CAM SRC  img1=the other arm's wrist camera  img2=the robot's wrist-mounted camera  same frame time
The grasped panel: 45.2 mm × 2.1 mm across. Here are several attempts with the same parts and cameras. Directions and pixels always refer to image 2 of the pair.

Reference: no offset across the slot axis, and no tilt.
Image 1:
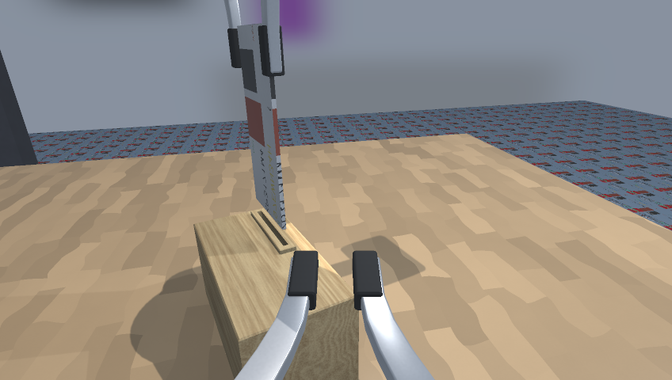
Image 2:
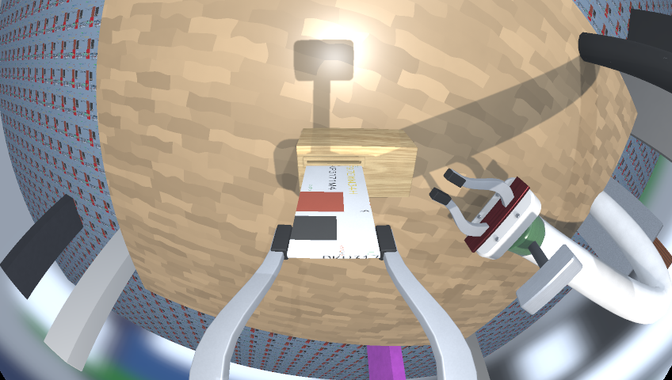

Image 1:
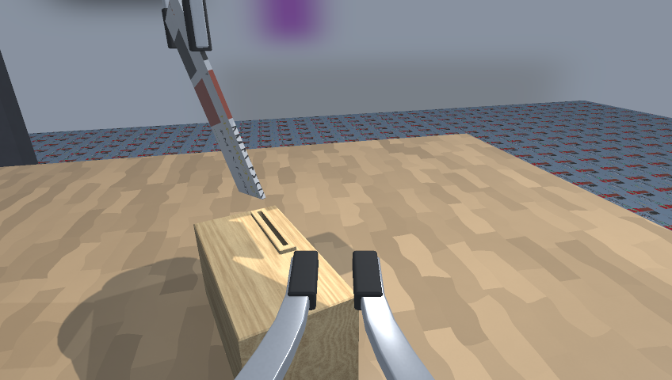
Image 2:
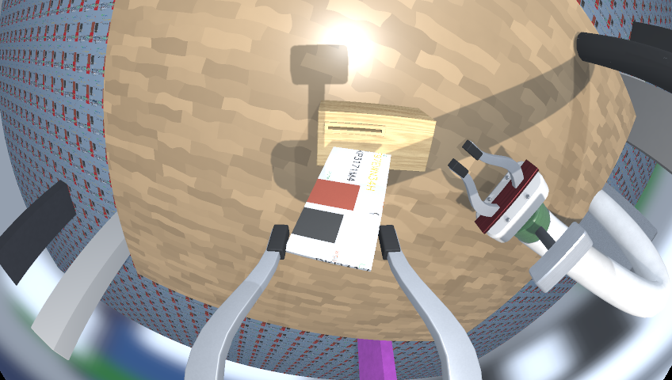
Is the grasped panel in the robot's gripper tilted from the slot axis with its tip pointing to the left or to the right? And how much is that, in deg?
Right, 18 deg

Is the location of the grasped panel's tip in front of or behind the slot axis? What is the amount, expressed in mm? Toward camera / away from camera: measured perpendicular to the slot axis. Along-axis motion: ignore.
Behind, 11.0 mm

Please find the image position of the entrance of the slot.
(355, 129)

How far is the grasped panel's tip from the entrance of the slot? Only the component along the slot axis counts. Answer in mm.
23.6 mm

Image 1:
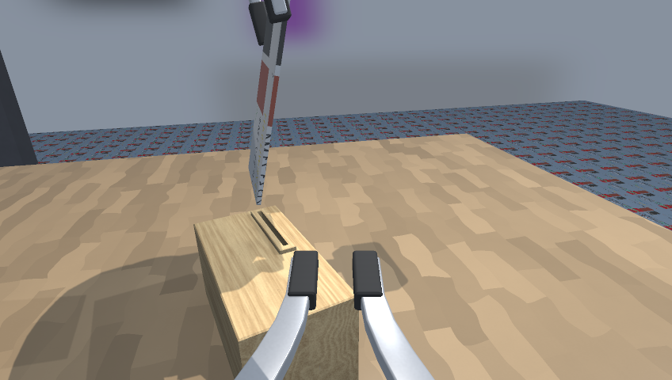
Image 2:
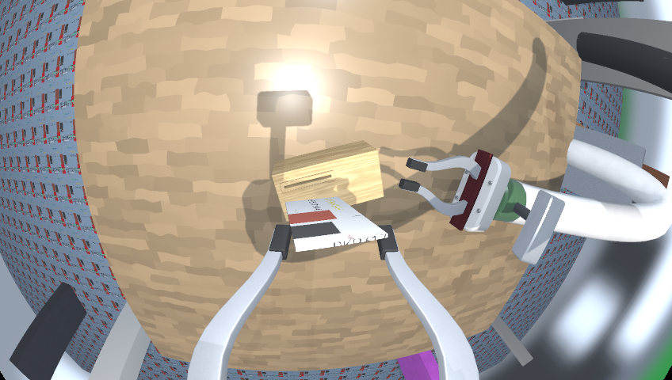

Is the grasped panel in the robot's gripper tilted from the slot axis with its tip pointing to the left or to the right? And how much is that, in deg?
Left, 6 deg

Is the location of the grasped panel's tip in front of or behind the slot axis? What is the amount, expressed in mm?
Behind, 7.2 mm

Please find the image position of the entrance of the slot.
(307, 181)

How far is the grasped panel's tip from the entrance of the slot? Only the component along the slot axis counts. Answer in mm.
27.0 mm

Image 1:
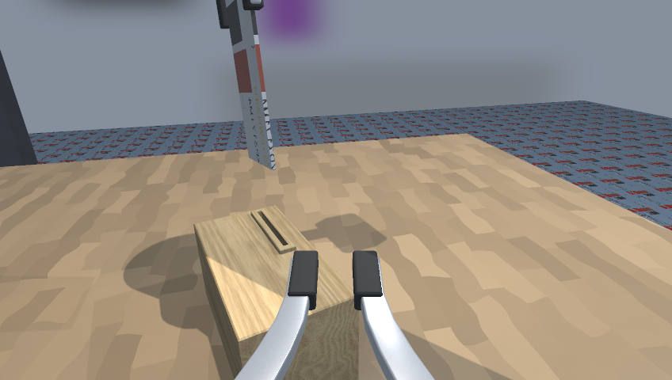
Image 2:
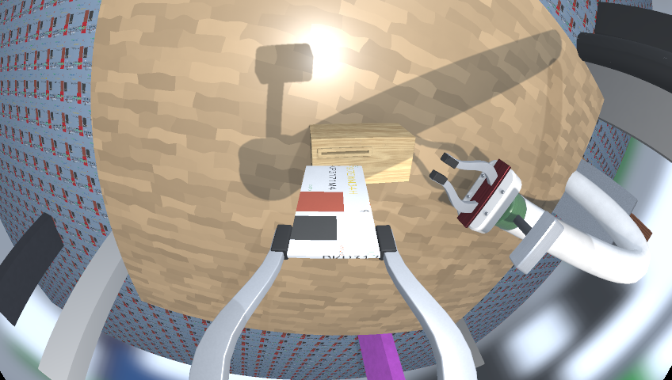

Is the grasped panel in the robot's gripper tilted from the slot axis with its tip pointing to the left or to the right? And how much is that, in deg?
Right, 7 deg

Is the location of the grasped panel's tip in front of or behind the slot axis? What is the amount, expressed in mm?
In front, 6.8 mm

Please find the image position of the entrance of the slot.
(345, 152)

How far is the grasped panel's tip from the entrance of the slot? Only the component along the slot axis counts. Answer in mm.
33.0 mm
